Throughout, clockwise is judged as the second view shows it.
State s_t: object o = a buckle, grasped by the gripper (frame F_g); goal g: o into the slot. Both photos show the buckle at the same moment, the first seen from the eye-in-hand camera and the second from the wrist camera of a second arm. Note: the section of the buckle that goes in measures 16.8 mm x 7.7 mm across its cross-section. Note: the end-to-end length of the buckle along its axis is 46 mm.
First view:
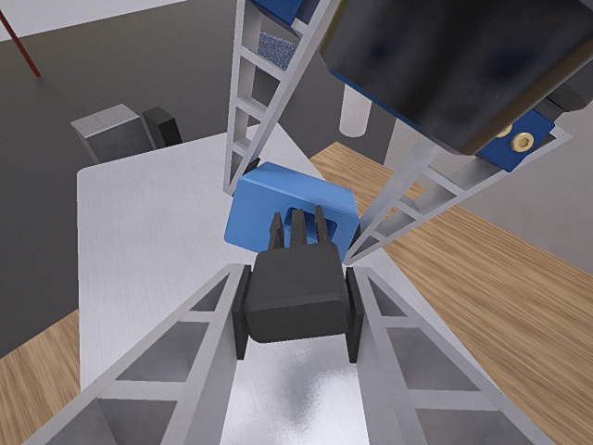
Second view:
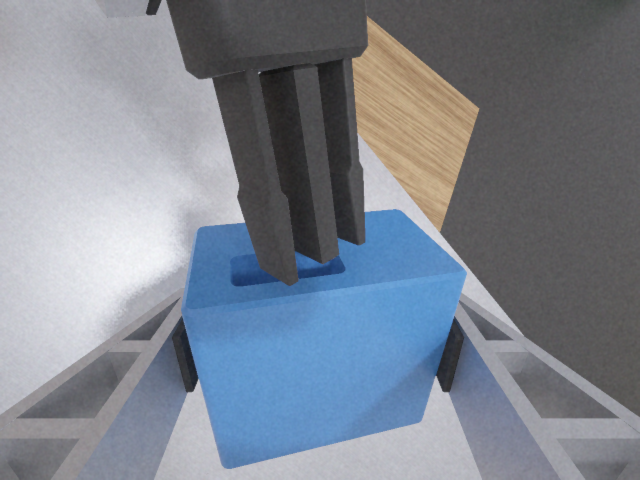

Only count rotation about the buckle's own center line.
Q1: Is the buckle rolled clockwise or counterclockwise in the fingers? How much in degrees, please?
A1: counterclockwise, 11°

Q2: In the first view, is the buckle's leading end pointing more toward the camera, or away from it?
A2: away

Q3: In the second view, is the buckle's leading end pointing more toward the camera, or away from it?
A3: away
